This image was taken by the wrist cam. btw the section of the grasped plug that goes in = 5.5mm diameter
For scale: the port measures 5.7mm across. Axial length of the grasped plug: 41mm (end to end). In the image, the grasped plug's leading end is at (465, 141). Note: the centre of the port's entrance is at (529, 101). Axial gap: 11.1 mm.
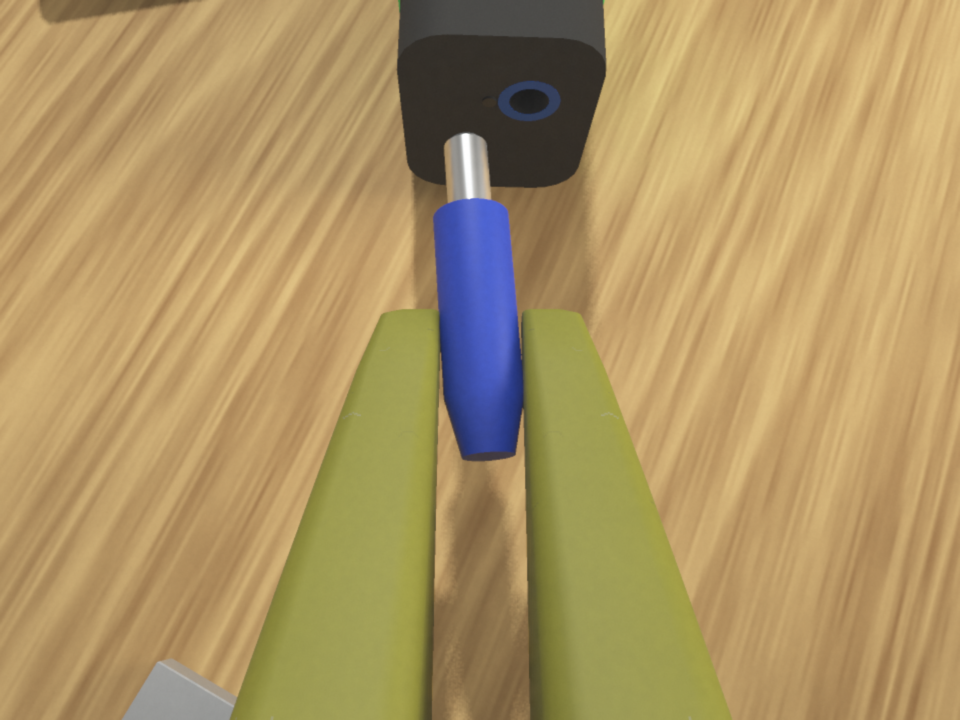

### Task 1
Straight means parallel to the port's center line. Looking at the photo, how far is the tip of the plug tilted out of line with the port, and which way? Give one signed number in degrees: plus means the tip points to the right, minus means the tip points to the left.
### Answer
-5°
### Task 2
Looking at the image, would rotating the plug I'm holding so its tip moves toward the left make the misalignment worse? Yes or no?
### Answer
Yes
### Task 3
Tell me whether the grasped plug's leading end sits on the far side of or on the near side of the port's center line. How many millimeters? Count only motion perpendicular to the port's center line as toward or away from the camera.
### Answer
6.9 mm to the near side
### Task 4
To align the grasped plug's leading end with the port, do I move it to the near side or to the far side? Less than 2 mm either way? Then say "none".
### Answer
Far side
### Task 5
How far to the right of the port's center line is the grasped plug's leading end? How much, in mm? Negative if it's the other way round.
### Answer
-8.7
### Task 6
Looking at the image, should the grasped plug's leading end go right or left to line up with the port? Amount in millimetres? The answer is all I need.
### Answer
8.7 mm right
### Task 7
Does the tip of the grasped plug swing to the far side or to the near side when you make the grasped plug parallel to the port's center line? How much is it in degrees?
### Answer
0 degrees
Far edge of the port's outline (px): (528, 114)
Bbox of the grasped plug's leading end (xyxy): [450, 132, 479, 149]
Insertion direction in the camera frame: [0.01, -0.96, 0.29]
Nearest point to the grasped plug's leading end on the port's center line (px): (530, 170)
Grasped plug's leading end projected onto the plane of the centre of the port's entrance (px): (466, 69)
